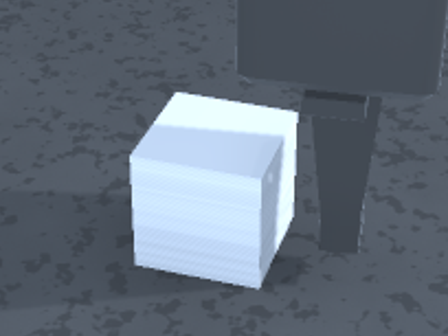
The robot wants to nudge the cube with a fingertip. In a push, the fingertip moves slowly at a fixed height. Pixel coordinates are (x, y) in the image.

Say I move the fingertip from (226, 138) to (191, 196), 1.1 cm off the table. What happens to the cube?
It slides, and turns counterclockwise by about 20° (seen from above).

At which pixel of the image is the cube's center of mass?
(216, 188)

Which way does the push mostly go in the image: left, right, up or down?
down
